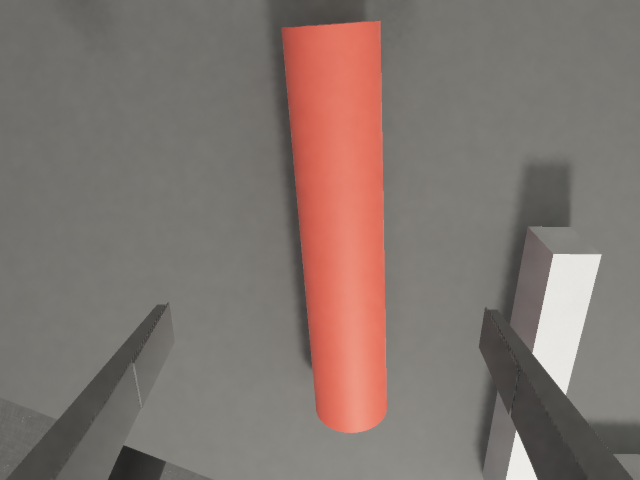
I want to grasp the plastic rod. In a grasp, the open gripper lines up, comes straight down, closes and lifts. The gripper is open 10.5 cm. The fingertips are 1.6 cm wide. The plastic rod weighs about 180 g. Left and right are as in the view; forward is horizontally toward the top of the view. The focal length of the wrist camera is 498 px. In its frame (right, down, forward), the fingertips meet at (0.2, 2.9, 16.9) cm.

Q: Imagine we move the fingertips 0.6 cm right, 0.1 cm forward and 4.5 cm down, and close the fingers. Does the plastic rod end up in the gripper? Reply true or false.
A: false

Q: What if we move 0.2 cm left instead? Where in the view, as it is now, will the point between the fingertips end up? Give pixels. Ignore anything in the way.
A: (318, 324)

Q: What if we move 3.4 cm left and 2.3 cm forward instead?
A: (221, 262)

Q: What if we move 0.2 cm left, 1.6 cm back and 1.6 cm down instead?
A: (321, 337)

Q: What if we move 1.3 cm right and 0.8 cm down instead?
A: (364, 312)

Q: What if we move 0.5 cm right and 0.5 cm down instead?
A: (340, 317)

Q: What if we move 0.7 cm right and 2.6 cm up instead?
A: (347, 375)

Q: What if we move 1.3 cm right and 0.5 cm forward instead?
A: (363, 313)

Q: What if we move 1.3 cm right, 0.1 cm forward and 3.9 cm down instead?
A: (358, 270)
